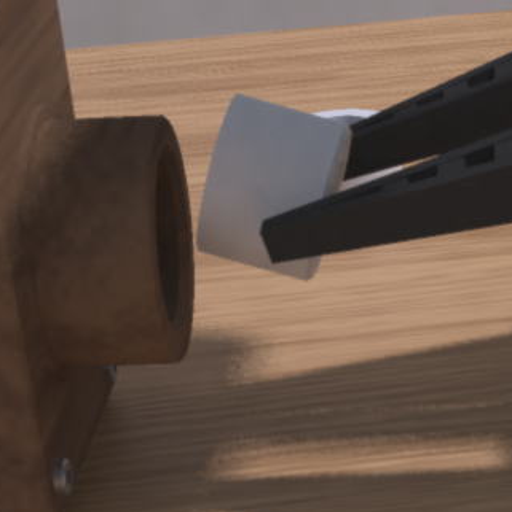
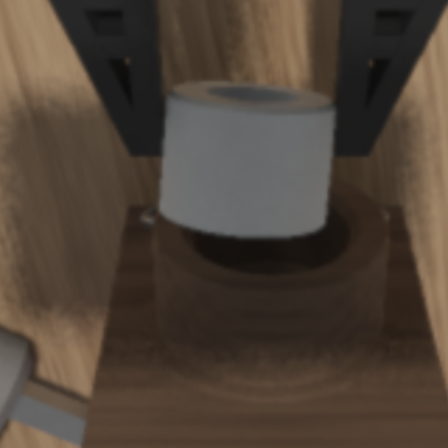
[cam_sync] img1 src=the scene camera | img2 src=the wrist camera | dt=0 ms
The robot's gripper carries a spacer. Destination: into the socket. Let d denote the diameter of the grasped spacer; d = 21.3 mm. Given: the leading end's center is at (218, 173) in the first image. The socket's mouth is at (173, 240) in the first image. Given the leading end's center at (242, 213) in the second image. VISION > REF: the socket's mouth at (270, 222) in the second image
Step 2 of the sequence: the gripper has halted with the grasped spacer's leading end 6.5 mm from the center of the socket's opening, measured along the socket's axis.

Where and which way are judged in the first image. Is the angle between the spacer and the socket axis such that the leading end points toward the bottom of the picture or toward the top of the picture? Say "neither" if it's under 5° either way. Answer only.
Up
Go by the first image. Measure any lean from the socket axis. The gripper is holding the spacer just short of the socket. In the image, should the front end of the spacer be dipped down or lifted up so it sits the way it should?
down
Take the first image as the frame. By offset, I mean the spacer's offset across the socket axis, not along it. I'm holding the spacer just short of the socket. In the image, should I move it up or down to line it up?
down
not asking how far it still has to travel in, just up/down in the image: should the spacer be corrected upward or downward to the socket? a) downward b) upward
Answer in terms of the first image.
a
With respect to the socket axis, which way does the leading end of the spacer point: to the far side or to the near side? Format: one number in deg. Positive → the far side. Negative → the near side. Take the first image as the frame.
-1
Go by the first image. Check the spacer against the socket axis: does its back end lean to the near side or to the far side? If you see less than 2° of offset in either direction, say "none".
none
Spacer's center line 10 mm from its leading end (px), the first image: (291, 193)
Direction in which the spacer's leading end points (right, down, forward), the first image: [-0.96, -0.26, -0.04]
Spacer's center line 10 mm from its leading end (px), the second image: (248, 137)
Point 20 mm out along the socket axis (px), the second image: (271, 92)
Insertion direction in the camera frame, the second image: [0.00, 0.88, 0.47]
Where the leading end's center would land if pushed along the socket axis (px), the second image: (242, 254)
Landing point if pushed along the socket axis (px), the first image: (170, 175)
